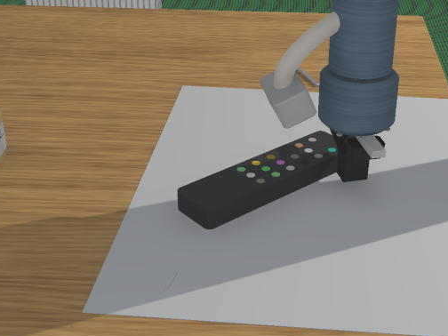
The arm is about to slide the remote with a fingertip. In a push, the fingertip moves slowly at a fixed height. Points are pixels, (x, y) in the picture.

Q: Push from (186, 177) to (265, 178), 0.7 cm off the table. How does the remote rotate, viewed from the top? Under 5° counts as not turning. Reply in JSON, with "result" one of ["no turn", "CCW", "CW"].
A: {"result": "CCW"}
